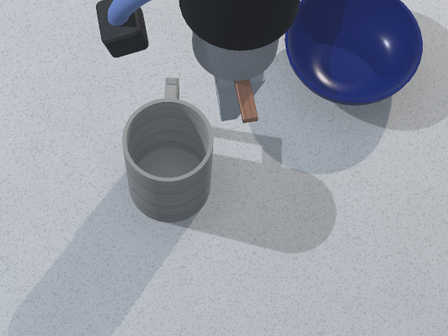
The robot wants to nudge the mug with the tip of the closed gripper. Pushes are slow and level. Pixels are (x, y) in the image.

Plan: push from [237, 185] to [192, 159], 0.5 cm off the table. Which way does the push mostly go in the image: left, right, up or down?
left

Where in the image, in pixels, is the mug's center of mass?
[169, 159]

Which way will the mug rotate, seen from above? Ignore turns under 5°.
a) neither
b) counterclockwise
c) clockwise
b
